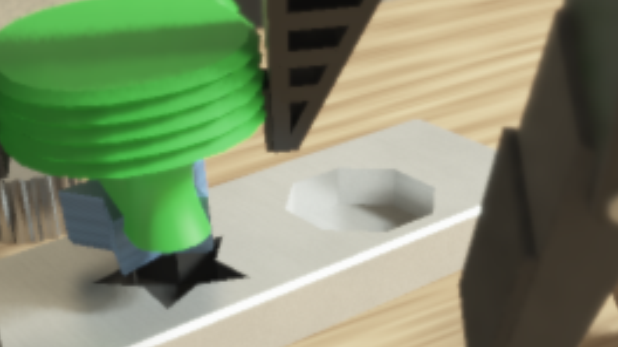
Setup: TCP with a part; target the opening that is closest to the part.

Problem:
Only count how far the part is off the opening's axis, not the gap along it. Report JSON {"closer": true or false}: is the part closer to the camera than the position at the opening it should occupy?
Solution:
{"closer": false}
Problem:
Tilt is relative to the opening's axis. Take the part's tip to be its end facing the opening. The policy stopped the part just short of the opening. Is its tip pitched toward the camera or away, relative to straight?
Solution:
Its tip is pitched away from the camera.
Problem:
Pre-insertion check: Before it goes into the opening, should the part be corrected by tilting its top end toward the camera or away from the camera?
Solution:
Its top end should be tilted 2° away from the camera.
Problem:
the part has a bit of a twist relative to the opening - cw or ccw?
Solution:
cw
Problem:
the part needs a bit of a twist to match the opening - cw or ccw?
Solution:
ccw
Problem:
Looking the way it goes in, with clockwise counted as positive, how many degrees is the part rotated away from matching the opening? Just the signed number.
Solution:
+13
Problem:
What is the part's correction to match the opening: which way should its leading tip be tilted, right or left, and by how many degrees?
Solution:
Left, 2 degrees
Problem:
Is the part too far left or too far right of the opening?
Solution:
left
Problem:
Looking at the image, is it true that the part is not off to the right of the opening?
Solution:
Yes
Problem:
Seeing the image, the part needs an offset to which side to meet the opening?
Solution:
The right
